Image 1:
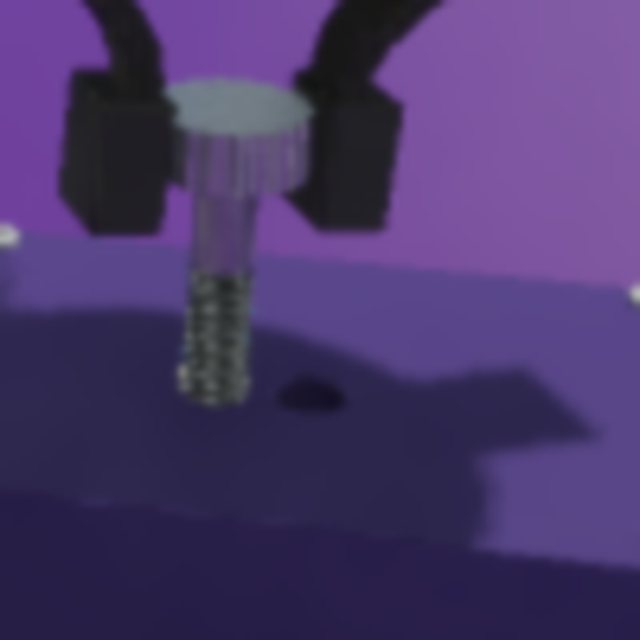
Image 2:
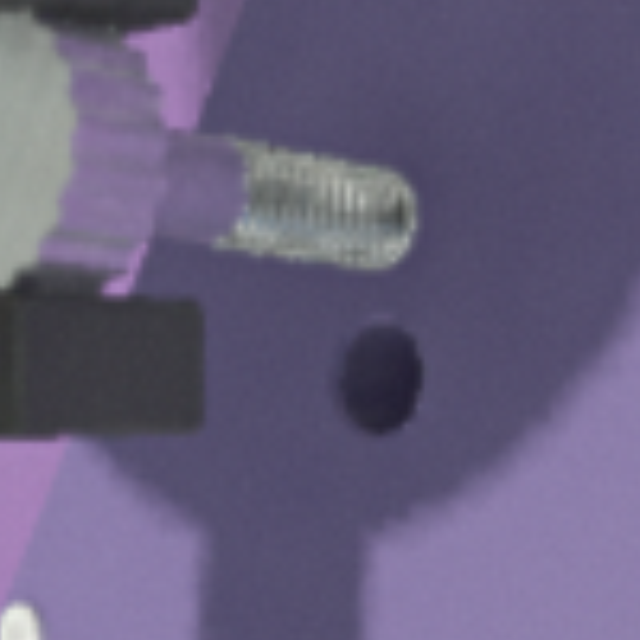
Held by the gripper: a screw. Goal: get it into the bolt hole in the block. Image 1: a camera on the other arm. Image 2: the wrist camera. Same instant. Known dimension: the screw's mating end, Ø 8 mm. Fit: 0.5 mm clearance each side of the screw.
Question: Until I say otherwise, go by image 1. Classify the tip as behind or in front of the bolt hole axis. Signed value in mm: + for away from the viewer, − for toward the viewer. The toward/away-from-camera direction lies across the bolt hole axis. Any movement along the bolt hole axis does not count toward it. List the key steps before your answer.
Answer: Image 1: tip at (213, 392), bolt hole at (310, 394)
Image 2: tip at (381, 220), bolt hole at (376, 377)
Let g be the gap along the axis, d the offset away from image 1's camera, and s the offset to the right in image 1
s ≈ -11.8 mm
In image 1 it looks -0.6 mm out along the axis: 0.89 g + 0.46 d + 0.01 s = -0.6
In image 2 it looks 1.1 mm out along the axis: 0.68 g - 0.7 d + 0.21 s = 1.1
Solving: g = 1.4 mm, d = -3.8 mm
=> -3.8
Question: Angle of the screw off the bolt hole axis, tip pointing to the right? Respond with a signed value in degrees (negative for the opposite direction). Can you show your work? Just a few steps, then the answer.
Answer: Tip at (213, 392)
30 mm back along its center line: (227, 166)
If it were straight, that would be at (220, 165)
The difference has a component of 6.5 px to the right
At about 8.49 px/mm, that's 6.5 / 8.49 = 0.8 mm
Its back end leans asin(0.8 / 30) = 2° that way, so its tip points to the left
=> -2
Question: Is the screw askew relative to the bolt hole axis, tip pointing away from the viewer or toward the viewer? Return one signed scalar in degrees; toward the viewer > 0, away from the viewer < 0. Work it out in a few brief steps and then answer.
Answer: If it were straight, the screw would be seen about 63° from end-on
It's seen about 62° from end-on
Its back end leans 63 - 62 = 1° toward the viewer, so its tip points away from the viewer
=> -1
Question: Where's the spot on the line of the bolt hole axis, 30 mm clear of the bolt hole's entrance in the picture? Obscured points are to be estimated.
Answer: (320, 169)
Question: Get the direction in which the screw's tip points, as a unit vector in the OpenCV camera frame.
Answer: [-0.01, 0.94, 0.33]
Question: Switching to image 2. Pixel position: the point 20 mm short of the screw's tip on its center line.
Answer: (190, 186)
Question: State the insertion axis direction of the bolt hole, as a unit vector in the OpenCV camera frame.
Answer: [0.72, 0.09, 0.69]
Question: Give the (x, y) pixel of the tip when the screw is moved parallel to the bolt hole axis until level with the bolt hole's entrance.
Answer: (393, 222)
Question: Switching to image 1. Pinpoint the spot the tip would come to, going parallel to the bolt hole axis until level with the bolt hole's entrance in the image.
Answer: (213, 402)
